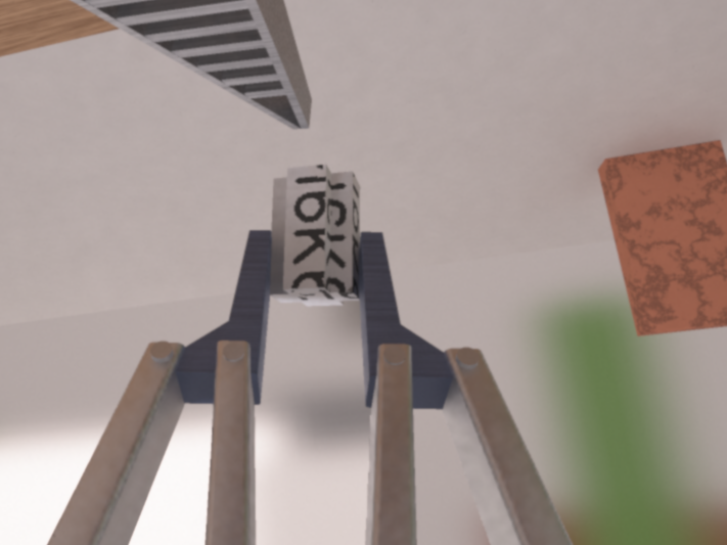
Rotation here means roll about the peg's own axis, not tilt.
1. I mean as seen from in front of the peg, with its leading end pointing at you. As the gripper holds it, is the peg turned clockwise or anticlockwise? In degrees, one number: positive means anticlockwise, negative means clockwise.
-15
